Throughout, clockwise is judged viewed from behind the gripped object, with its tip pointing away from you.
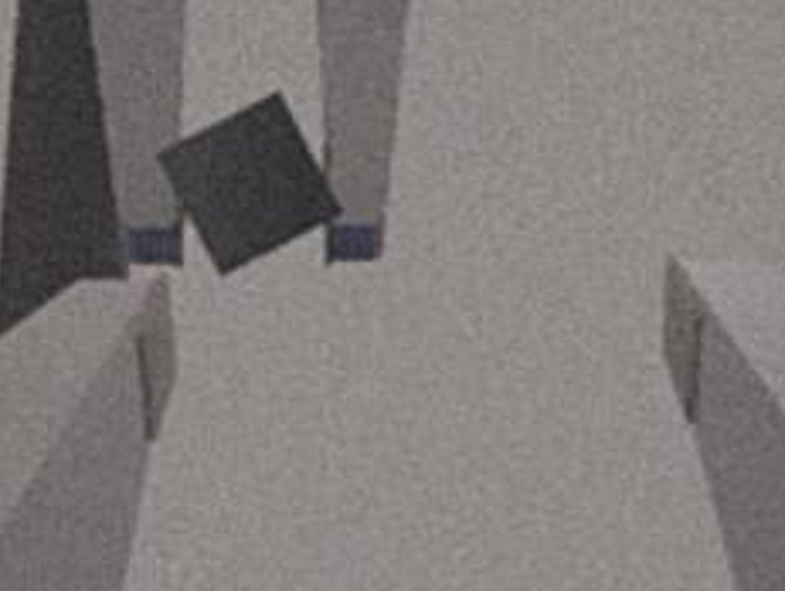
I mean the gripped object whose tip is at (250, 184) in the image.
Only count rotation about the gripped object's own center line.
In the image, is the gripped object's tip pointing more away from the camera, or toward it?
Toward

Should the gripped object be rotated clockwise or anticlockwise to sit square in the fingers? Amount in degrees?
27 degrees anticlockwise
